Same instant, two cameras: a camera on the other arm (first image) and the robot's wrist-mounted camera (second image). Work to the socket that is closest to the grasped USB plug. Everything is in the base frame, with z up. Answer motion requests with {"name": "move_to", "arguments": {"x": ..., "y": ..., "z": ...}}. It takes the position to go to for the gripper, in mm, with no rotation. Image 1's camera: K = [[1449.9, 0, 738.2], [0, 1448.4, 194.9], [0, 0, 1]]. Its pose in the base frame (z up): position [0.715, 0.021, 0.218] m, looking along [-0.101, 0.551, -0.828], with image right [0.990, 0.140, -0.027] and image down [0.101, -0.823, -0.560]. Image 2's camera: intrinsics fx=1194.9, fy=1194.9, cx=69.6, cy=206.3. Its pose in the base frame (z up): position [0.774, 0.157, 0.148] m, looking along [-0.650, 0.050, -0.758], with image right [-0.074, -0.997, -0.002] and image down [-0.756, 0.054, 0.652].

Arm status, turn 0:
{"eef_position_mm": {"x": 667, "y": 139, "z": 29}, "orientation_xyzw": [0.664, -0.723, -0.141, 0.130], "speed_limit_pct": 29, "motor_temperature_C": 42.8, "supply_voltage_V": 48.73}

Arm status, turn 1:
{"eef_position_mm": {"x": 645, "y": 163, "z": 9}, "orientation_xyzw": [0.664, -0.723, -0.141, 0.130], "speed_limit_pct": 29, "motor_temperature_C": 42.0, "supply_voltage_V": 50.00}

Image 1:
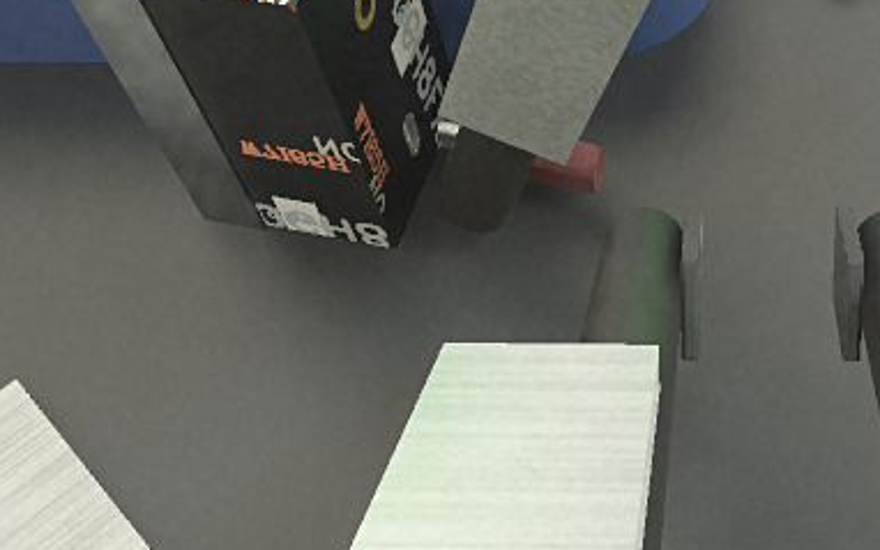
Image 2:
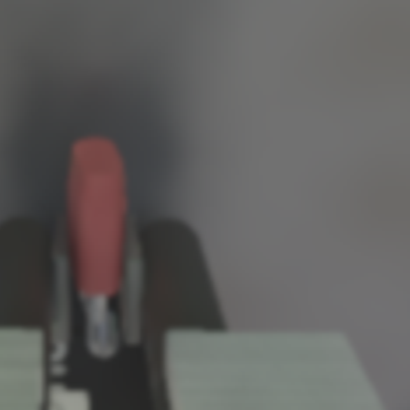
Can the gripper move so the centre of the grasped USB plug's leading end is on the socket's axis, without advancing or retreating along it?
{"name": "move_to", "arguments": {"x": 645, "y": 161, "z": 10}}
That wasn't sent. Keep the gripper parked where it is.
{"name": "move_to", "arguments": {"x": 645, "y": 163, "z": 9}}
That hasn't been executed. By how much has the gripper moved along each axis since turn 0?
{"x": -22, "y": 24, "z": -20}
